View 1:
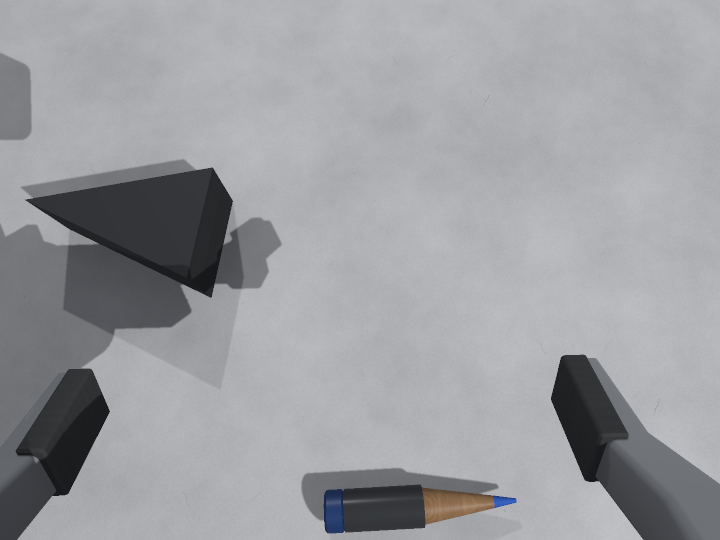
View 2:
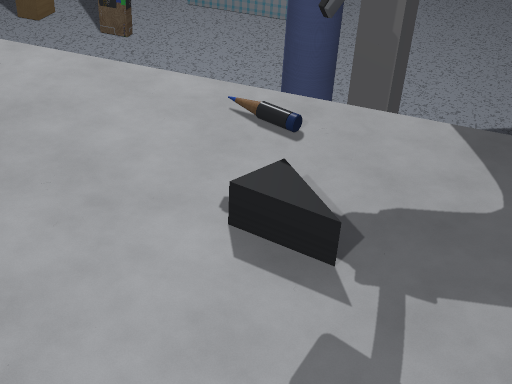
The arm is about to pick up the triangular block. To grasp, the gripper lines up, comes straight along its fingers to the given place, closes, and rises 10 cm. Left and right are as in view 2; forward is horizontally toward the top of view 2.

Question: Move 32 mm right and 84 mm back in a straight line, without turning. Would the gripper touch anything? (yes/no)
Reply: no
